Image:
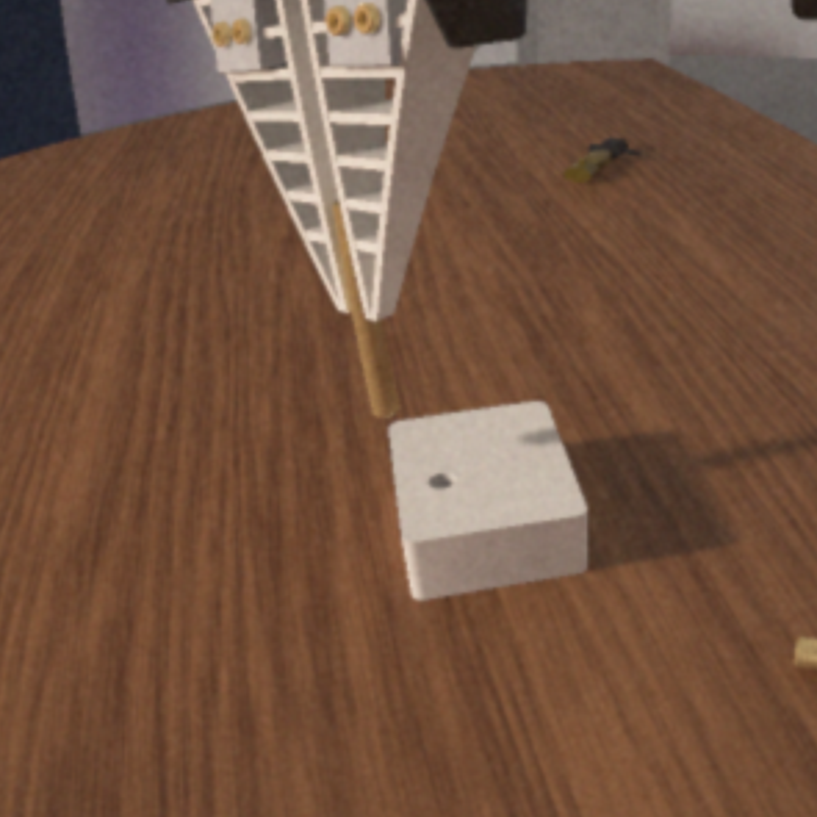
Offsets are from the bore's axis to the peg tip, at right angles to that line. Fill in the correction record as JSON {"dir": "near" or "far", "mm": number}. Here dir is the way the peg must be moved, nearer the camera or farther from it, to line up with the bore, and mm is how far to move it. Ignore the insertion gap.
{"dir": "near", "mm": 8.6}
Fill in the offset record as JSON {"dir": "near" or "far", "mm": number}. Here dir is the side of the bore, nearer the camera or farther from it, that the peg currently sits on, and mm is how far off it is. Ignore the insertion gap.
{"dir": "far", "mm": 8.6}
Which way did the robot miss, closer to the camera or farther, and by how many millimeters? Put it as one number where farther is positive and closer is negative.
+8.6 mm
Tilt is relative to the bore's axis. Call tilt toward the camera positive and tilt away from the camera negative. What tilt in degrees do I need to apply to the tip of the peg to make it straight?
-5°
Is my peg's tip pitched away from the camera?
No.
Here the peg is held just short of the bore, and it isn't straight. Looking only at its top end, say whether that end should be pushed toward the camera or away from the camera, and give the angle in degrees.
Toward the camera, 5°
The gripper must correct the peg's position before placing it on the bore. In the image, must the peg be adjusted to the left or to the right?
To the right
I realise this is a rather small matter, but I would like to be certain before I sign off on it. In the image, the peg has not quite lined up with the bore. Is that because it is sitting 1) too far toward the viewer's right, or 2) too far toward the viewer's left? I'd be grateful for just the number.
2
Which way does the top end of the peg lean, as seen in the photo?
Left
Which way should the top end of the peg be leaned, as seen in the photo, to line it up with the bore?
Right
